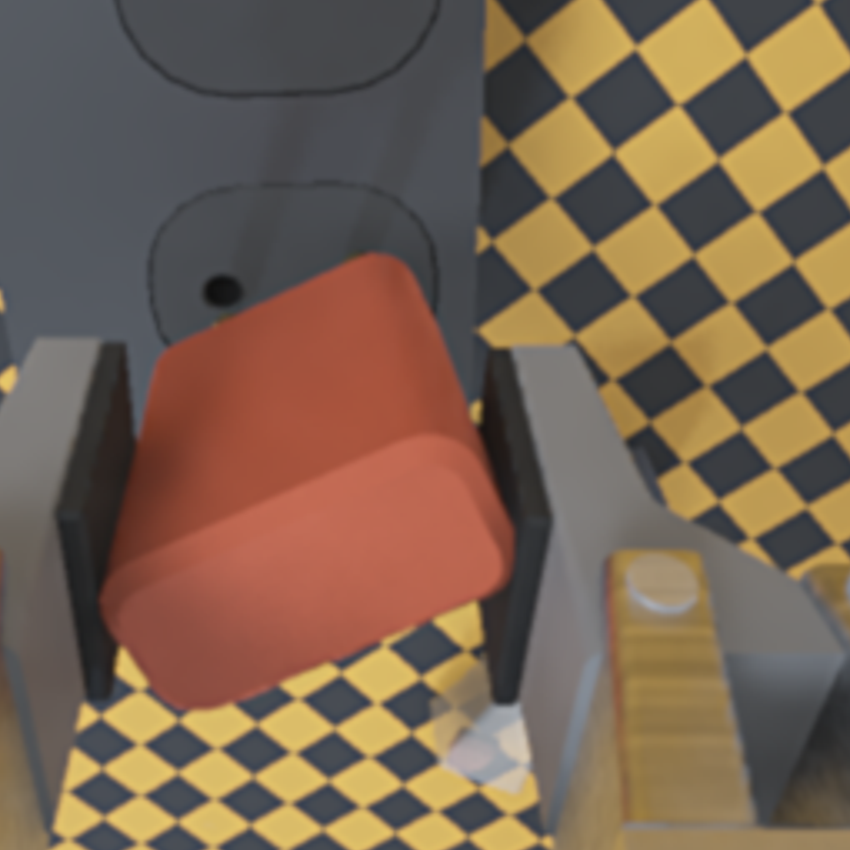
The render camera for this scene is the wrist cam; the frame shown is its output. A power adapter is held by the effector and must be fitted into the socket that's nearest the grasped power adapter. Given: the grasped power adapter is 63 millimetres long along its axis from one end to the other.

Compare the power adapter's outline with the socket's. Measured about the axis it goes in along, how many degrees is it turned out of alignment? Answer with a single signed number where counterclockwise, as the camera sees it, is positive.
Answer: +24 degrees
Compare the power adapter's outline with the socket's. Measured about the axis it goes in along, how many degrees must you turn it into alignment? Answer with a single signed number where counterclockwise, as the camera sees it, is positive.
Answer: -24 degrees
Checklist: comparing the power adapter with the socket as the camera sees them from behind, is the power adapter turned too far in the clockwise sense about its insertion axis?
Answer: No
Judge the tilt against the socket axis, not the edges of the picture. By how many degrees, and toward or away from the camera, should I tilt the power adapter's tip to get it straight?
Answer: 7 degrees, toward the camera.
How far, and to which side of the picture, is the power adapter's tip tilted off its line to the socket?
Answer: 2° to the left
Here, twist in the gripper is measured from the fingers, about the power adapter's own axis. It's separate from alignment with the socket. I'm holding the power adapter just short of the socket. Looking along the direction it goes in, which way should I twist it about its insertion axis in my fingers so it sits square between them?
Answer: Clockwise
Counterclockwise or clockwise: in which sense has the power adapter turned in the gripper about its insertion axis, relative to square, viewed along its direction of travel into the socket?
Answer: Counterclockwise
